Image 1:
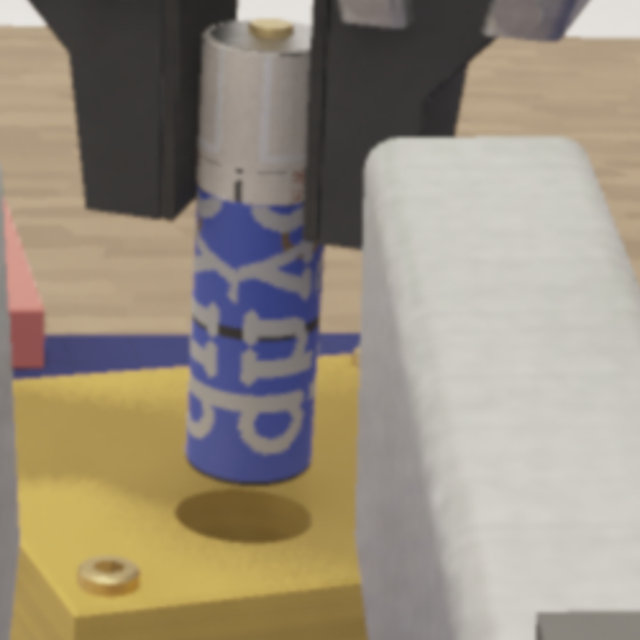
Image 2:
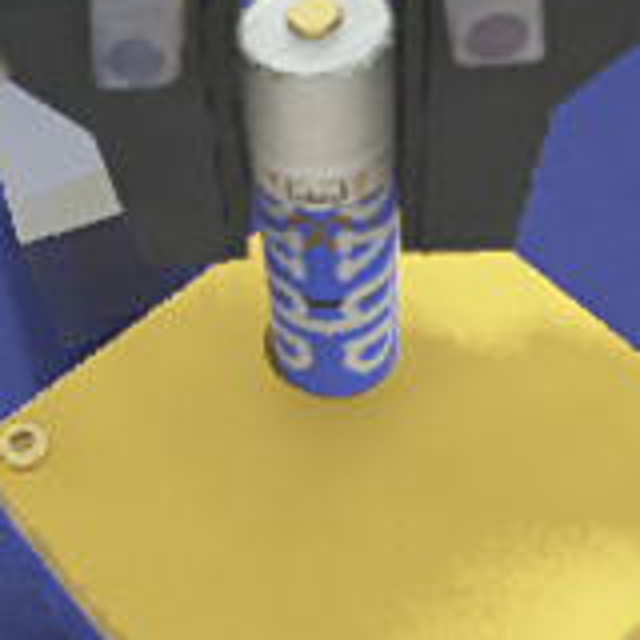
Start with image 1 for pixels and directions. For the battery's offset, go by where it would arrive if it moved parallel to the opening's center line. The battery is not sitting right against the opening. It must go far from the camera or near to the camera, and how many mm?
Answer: Near to the camera, by 5 mm.
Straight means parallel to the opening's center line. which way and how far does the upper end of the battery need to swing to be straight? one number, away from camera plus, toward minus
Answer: +4°
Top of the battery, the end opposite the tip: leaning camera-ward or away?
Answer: Camera-ward
